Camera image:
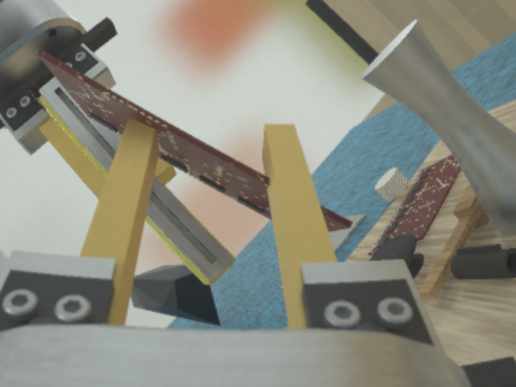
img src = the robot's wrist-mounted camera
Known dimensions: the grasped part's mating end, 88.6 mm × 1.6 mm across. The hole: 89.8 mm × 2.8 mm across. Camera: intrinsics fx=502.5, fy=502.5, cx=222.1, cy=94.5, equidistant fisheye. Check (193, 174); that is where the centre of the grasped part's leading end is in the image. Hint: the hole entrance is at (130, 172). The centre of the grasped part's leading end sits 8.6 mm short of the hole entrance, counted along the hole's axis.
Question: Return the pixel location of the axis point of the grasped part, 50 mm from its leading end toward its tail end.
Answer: (187, 145)

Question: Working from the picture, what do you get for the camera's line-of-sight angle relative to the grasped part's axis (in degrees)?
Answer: 9°

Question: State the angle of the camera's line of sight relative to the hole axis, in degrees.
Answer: 13°

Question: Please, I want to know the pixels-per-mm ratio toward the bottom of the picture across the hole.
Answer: 2.6

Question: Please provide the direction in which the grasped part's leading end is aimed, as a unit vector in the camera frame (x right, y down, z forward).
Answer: [-0.03, 0.30, 0.95]

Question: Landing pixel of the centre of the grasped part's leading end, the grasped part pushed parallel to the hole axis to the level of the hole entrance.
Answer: (192, 179)

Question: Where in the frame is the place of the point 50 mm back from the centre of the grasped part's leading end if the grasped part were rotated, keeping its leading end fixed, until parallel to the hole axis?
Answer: (201, 134)

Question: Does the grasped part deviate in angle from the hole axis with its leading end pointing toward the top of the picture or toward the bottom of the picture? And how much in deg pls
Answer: Up, 3°

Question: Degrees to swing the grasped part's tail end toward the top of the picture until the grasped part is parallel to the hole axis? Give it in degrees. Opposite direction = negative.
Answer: 3

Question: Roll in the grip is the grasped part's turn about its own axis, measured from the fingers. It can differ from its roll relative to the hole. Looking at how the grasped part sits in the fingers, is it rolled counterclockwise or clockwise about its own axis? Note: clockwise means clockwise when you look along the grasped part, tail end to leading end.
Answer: Clockwise

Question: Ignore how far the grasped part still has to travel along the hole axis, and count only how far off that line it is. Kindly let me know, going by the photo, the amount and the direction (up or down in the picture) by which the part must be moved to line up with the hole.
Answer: Up, 1.9 mm

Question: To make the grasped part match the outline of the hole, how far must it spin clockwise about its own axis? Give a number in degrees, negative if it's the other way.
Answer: 17
